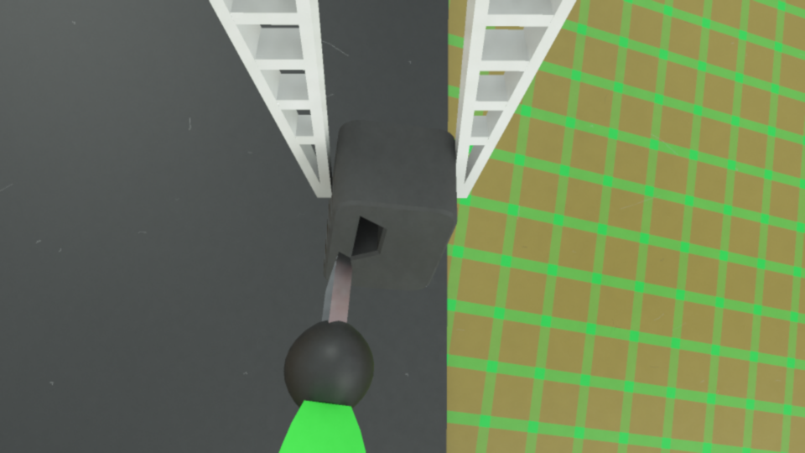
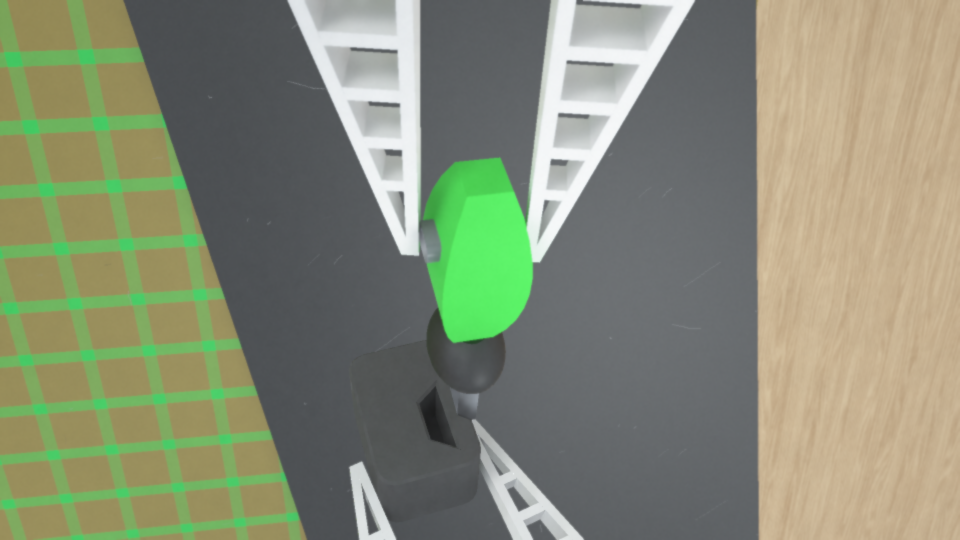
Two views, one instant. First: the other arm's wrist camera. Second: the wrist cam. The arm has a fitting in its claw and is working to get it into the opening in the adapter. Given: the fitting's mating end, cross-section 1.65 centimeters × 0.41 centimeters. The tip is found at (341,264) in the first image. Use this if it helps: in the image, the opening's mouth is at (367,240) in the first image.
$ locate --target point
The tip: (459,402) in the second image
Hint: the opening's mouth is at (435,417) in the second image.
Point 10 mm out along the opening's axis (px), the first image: (366,278)
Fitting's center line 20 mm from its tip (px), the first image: (331,346)
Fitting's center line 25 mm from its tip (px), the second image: (465,344)
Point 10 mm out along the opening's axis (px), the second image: (435,397)
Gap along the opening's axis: 8 mm
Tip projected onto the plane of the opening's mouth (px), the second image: (458,417)
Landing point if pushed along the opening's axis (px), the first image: (343,234)
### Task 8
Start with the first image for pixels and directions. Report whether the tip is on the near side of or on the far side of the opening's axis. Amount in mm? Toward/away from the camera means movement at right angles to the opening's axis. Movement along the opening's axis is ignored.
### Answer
2 mm to the near side
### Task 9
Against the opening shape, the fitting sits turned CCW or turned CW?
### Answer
CW
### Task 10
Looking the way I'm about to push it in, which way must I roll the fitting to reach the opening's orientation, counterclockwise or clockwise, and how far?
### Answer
Counterclockwise, 4°.
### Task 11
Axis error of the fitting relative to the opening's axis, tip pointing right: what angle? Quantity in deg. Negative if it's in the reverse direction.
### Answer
2
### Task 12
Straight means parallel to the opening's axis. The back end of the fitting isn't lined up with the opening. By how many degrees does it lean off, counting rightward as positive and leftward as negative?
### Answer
-2°
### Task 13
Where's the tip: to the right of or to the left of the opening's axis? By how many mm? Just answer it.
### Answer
6 mm left
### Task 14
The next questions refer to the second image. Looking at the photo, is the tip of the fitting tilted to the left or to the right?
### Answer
To the left.
